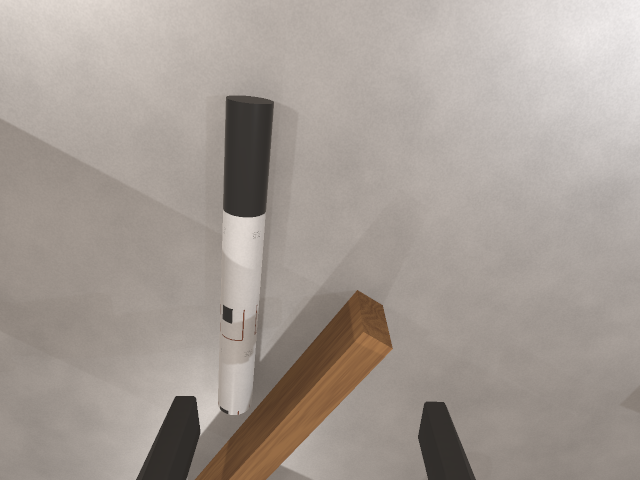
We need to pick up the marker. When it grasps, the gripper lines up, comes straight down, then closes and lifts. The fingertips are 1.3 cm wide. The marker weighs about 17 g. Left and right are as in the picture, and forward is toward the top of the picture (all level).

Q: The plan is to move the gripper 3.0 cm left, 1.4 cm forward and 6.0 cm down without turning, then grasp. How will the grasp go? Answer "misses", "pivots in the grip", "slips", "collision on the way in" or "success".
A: success
